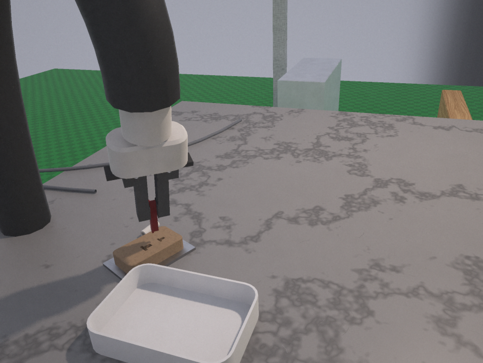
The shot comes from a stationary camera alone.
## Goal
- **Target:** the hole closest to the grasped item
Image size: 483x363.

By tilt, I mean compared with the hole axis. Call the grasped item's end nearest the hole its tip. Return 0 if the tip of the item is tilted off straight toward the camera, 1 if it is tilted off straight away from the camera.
1

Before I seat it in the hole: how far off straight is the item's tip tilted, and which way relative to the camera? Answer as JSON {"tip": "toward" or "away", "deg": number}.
{"tip": "away", "deg": 7}

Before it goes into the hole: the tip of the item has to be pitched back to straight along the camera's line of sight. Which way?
Toward the lens

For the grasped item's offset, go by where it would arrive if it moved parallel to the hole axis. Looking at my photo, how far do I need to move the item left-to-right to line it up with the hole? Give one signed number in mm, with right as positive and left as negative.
+6.1 mm
